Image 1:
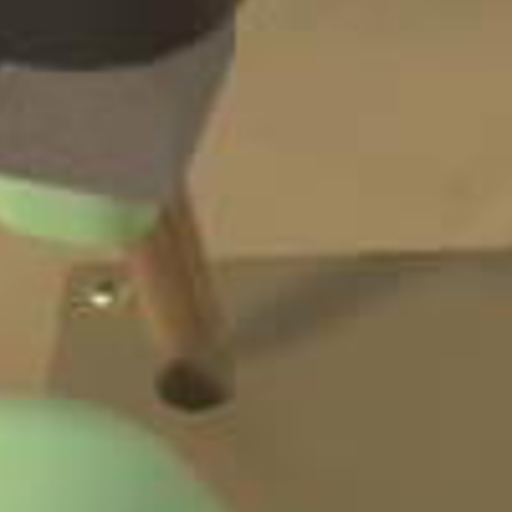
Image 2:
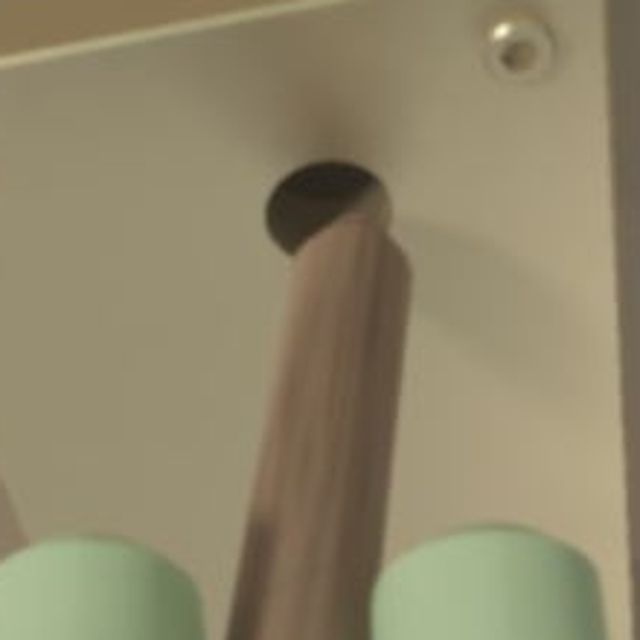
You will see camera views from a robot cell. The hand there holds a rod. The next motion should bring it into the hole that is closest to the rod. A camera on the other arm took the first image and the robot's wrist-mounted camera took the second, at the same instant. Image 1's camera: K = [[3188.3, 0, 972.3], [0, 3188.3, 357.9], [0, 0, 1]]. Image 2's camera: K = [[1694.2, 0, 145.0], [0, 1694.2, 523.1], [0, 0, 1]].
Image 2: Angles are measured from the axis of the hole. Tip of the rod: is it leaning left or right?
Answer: Right.

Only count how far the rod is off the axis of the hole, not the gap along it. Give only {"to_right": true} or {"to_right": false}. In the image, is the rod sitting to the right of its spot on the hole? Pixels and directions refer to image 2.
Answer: {"to_right": true}

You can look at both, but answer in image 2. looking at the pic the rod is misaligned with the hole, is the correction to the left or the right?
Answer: to the left

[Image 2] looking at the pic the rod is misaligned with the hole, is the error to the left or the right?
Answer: to the right
